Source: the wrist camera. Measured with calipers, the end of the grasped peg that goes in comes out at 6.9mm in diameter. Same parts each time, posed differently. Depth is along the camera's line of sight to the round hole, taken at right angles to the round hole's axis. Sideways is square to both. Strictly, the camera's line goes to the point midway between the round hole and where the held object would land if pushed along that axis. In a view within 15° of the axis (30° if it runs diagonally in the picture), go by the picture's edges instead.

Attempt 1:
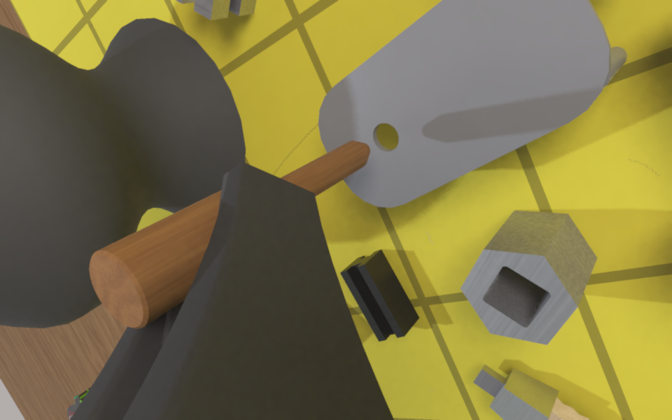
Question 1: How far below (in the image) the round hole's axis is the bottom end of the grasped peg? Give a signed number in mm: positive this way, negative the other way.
0.0
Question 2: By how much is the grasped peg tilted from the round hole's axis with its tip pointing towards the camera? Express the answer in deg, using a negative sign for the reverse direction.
0
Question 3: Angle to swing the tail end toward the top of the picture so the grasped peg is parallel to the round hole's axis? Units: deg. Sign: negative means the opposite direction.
0
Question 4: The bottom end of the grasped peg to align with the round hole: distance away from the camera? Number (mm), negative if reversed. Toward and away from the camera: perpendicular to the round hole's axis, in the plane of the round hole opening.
0.0
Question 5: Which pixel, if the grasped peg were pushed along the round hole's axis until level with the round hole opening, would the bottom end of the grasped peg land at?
(385, 137)

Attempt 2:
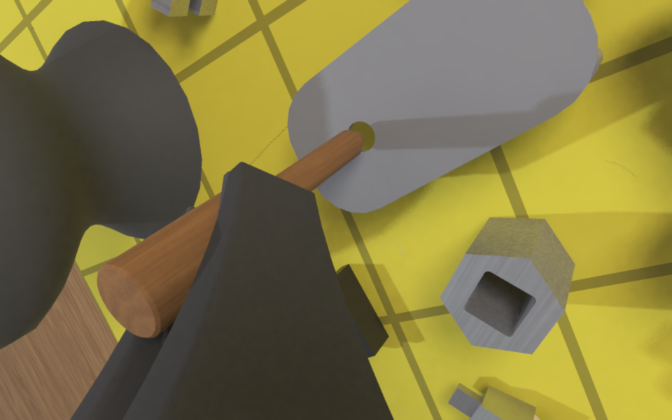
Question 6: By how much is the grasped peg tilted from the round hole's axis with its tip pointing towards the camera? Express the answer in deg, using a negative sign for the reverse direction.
7
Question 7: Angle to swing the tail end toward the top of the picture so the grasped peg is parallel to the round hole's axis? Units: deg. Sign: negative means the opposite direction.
5
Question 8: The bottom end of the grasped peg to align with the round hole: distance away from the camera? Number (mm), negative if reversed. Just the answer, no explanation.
-0.3
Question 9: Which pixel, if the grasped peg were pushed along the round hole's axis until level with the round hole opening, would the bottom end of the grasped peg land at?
(359, 137)

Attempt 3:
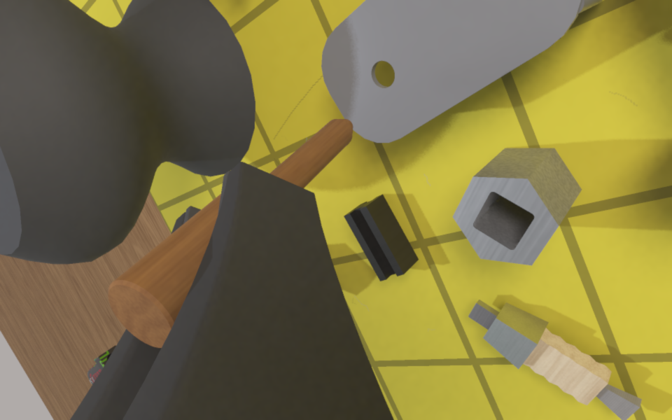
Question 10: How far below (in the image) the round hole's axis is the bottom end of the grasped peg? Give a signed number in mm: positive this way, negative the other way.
8.1
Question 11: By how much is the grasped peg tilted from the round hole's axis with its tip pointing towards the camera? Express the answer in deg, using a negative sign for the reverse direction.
-4
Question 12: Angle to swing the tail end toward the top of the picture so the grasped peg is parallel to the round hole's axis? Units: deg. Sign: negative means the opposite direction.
9
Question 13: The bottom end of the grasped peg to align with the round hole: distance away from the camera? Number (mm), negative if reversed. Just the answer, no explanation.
1.8
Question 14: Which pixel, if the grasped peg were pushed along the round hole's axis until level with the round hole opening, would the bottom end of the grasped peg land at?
(399, 99)

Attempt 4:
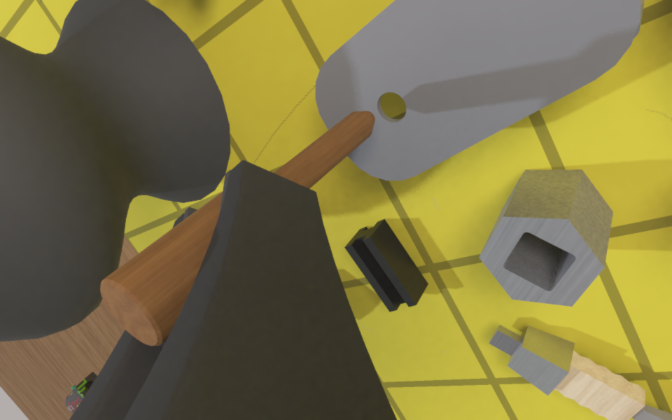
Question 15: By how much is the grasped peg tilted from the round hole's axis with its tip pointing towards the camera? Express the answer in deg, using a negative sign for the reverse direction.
7
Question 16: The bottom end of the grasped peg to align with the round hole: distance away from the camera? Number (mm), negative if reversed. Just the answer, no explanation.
-2.3
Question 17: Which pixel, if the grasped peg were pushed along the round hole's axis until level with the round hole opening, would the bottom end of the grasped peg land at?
(380, 107)

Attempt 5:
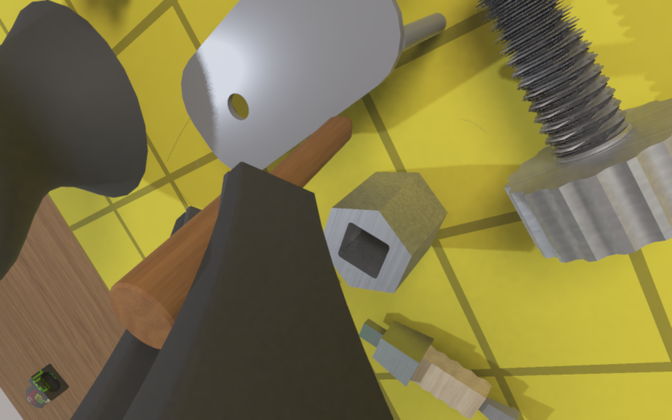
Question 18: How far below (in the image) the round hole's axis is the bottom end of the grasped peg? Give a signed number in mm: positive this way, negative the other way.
15.8
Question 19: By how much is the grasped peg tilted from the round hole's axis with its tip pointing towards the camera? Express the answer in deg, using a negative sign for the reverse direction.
-1
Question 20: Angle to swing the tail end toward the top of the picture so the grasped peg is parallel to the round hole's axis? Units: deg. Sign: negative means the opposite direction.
7
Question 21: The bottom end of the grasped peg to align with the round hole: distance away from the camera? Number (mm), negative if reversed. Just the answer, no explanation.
30.5
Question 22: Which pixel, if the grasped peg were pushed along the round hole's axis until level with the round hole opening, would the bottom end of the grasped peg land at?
(346, 122)

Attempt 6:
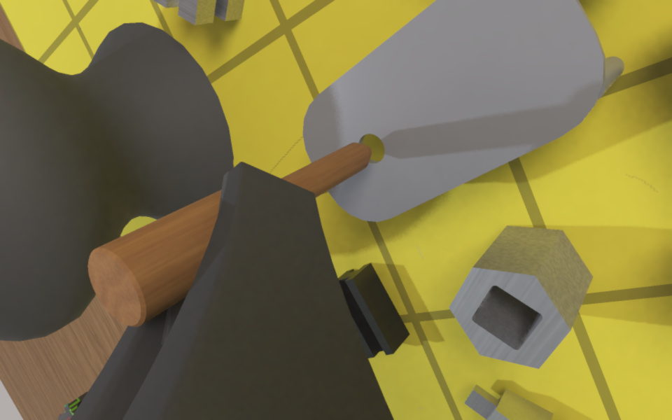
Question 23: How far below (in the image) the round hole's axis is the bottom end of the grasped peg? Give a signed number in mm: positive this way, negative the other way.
-0.1
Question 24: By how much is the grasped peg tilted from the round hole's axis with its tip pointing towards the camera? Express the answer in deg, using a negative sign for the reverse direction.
0
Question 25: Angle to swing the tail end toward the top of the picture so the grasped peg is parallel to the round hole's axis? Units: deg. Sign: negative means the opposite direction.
0
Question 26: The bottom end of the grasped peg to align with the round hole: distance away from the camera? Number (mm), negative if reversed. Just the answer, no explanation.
0.1
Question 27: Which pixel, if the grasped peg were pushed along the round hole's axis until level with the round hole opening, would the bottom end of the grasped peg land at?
(371, 148)

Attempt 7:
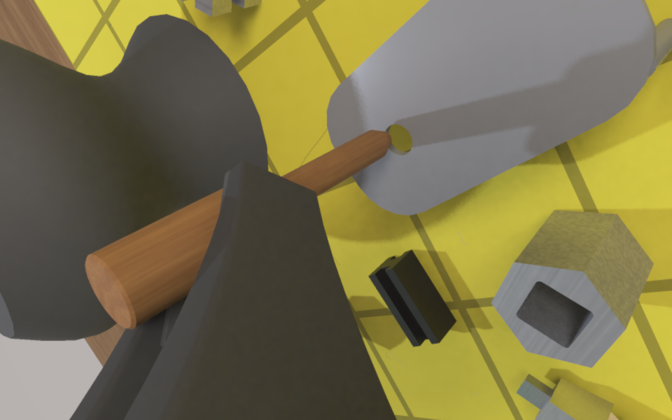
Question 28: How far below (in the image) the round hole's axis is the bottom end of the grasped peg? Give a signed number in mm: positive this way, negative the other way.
-1.9
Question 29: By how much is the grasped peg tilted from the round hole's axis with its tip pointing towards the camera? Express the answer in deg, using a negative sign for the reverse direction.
1
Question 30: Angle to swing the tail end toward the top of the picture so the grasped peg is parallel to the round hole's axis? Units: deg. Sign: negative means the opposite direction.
-3
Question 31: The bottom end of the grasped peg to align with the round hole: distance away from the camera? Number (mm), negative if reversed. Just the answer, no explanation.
-2.3
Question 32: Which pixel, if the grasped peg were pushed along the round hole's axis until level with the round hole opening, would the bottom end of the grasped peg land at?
(387, 137)

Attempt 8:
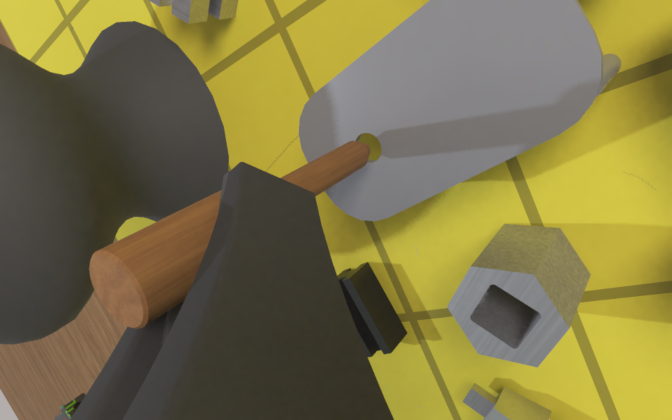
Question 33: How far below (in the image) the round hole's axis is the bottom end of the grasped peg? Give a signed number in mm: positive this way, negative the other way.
-0.1
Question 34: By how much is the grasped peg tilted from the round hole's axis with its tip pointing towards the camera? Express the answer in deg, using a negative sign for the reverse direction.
0
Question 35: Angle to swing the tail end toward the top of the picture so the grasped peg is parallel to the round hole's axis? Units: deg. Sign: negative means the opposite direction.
0
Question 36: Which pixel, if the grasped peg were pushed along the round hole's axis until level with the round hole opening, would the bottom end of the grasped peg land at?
(367, 147)
